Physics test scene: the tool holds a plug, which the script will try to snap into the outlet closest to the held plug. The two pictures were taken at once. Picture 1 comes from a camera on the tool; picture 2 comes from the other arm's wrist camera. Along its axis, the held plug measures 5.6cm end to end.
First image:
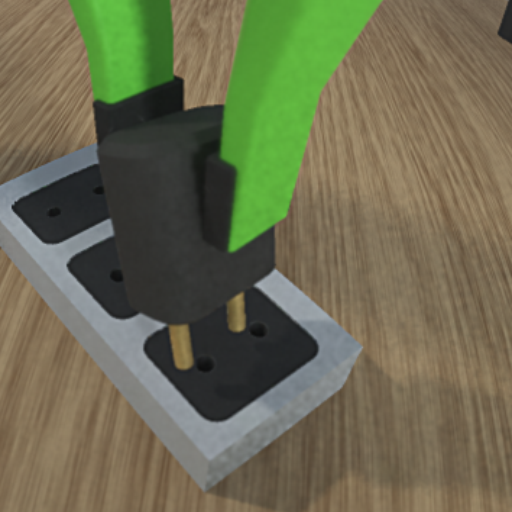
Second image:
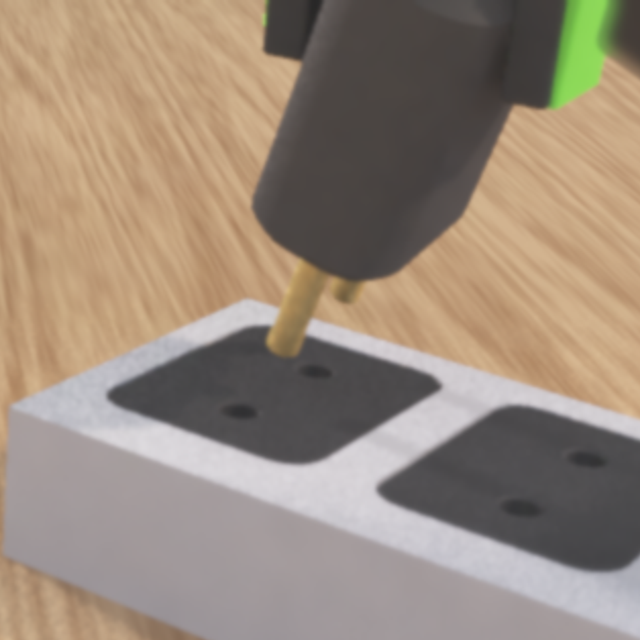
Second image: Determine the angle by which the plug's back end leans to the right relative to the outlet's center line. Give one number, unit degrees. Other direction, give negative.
13
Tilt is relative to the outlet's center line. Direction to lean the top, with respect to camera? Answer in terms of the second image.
Away from the camera.
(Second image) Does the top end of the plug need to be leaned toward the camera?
No
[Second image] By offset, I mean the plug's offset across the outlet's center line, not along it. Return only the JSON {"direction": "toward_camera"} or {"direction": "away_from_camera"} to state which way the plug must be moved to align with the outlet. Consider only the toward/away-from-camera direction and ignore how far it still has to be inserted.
{"direction": "toward_camera"}
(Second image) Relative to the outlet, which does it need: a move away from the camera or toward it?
toward
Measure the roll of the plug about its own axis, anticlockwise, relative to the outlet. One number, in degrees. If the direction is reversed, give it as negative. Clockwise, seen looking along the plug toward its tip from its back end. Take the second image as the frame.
7
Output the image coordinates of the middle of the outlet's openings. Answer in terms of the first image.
(232, 345)
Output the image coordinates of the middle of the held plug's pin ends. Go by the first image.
(211, 345)
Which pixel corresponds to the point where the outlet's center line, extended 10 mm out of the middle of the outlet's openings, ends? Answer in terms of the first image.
(236, 322)
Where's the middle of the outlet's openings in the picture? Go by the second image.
(278, 388)
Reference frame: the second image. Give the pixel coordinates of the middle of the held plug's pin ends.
(313, 322)
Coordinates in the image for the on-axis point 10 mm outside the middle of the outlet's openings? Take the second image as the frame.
(285, 318)
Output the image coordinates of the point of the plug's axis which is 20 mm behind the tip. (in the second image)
(364, 199)
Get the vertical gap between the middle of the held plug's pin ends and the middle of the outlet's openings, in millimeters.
7.2
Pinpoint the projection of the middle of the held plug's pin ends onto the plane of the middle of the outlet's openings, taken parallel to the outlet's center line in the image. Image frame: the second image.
(307, 371)
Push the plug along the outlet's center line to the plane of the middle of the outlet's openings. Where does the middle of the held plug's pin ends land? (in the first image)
(210, 361)
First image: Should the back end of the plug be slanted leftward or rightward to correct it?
It should be slanted rightward.
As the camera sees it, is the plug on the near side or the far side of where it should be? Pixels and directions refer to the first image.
the near side
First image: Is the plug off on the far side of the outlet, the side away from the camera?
No
